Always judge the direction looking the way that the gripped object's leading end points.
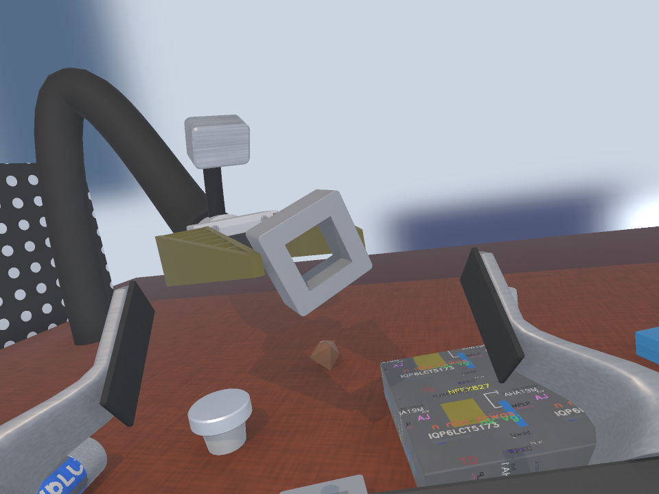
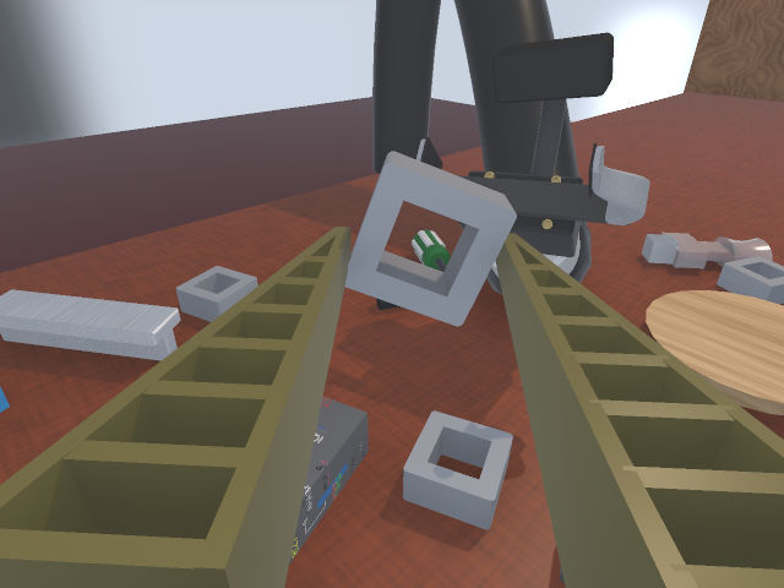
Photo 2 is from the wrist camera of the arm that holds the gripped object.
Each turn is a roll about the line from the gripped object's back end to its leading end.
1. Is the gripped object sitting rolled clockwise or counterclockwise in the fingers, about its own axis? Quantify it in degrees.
clockwise, 19°
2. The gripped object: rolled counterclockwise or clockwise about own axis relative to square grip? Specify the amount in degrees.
clockwise, 19°
